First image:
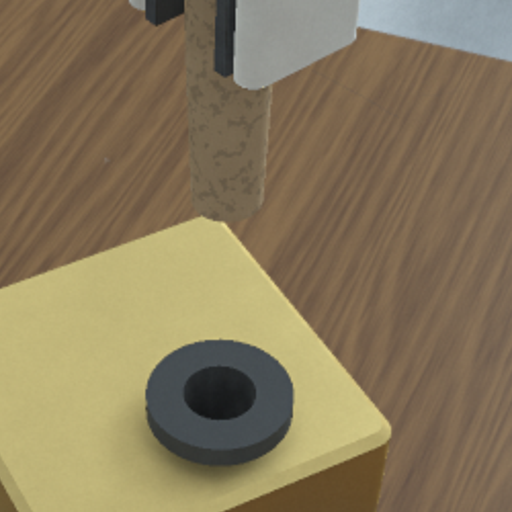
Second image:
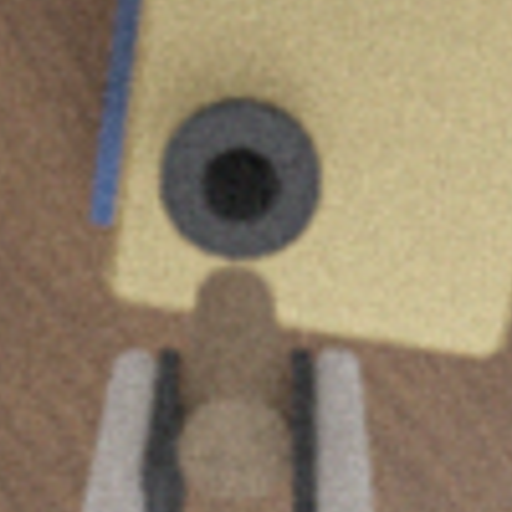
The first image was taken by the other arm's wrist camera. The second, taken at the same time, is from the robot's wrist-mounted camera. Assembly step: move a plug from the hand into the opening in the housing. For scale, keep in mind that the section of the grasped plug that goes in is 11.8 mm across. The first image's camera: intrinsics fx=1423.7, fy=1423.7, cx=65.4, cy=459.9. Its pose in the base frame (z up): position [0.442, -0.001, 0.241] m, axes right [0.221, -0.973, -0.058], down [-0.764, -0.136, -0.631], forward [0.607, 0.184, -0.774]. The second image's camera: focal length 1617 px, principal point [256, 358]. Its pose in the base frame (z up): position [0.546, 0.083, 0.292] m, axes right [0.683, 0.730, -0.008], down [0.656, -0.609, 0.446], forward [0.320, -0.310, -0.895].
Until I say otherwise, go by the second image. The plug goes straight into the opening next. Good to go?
Yes. It's lined up and straight, so push it straight in.

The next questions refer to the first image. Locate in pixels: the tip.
[227, 199]

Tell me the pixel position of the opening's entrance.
[219, 392]

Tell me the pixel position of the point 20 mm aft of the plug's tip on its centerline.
[229, 86]

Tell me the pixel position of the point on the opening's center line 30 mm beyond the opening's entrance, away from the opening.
[224, 265]

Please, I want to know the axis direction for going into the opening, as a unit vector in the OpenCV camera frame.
[0.06, 0.63, 0.77]

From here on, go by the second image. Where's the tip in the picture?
[234, 302]

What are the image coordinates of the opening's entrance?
[240, 185]

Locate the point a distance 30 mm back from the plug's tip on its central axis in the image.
[235, 411]

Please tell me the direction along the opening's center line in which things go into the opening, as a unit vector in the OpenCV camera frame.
[0.01, -0.45, 0.90]

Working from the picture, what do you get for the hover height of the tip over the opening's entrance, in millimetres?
43 mm

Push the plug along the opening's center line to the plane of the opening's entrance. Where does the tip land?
[240, 185]

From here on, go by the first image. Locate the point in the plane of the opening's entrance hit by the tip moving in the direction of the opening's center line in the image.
[219, 392]
